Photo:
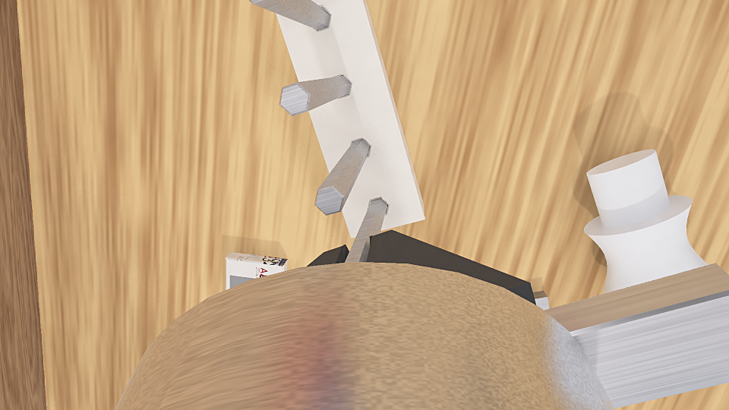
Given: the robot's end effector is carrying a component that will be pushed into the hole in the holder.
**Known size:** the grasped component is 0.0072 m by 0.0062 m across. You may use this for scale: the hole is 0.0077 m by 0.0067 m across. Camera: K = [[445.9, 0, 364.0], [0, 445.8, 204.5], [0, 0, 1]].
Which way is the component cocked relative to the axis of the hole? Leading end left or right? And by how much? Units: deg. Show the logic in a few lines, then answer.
Leading end at (377, 208)
50 mm back along its center line: (361, 254)
If it were straight, that would be at (365, 264)
The difference has a component of 5.6 px left
At about 3.77 px/mm, that's 5.6 / 3.77 = 1.5 mm
Its rear end leans asin(1.5 / 50) = 2° that way, so its leading end points right
Final answer: Right, 2°
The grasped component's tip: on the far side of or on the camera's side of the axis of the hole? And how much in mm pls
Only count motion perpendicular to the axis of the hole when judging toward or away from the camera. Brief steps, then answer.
Leading end at (377, 208), hole at (378, 207)
Gap along the axis ≈ 0.3 mm
Pushed straight in, it lands at (377, 207)
Its miss has a component of 0.3 px away from the camera
Scale that way ≈ 2.54 px/mm
Offset = 0.3 / 2.54 = 0.1 mm
Final answer: Far side, 0.1 mm
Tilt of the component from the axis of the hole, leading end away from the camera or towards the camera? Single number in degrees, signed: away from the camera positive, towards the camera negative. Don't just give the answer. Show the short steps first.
If it were straight, the component would be seen about 18° from end-on
It's seen about 15° from end-on
Its rear end leans 18 - 15 = 3° towards the camera, so its leading end points away from the camera
Final answer: 3
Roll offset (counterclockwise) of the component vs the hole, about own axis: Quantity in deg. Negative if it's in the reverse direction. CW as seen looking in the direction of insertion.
-4
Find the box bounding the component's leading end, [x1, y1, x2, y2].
[370, 200, 385, 215]
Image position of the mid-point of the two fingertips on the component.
(361, 248)
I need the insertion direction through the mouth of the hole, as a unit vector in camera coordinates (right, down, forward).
[0.10, -0.30, 0.95]
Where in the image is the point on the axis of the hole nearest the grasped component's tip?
(378, 207)
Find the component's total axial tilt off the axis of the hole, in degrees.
4°
